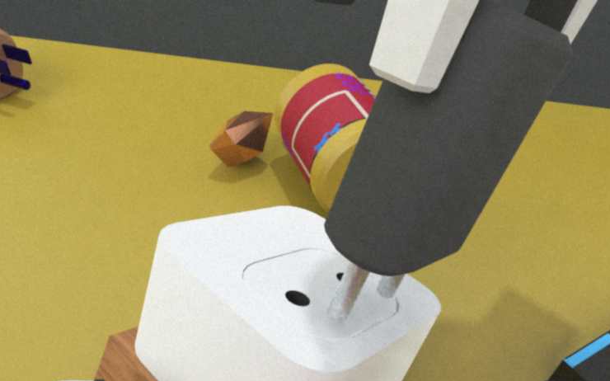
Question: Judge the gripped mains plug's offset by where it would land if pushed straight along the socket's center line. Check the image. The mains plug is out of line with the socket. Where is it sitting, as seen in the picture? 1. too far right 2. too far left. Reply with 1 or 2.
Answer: 1

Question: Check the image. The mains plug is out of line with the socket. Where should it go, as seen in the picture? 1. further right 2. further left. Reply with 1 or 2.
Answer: 2

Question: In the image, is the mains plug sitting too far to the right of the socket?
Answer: Yes

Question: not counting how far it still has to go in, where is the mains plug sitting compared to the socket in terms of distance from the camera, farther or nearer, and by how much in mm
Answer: nearer, 4 mm

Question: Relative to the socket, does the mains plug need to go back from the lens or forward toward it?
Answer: Back from the lens, 4 mm.

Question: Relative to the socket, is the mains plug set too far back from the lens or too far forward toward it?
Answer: Too far forward toward the lens, 4 mm.

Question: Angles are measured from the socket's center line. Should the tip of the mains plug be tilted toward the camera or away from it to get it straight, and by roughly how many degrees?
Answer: Toward the camera, 2°

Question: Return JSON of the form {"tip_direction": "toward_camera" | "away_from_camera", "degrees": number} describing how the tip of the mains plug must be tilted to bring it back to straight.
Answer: {"tip_direction": "toward_camera", "degrees": 2}
